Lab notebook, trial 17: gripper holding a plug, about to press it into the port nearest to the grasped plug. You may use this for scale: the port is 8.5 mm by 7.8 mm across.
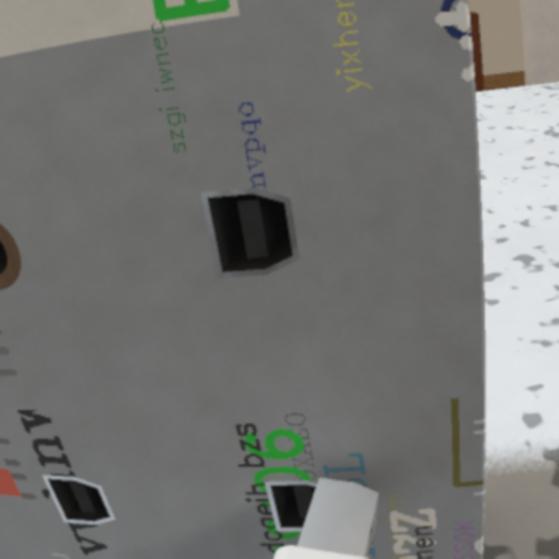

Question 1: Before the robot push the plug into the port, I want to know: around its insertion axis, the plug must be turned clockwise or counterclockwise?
Counterclockwise
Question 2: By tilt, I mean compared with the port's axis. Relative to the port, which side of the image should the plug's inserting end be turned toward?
Left
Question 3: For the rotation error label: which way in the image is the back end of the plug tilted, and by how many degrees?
Left, 8.0°
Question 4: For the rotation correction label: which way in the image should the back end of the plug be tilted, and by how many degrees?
Right, 8.0°
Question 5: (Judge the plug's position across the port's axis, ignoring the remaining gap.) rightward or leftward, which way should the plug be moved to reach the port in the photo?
leftward
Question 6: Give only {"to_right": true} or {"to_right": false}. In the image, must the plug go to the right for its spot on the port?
{"to_right": false}
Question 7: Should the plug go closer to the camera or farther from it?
Farther
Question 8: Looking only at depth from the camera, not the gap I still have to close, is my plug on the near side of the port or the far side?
It's on the near side.
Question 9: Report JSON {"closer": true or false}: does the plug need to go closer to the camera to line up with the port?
{"closer": false}
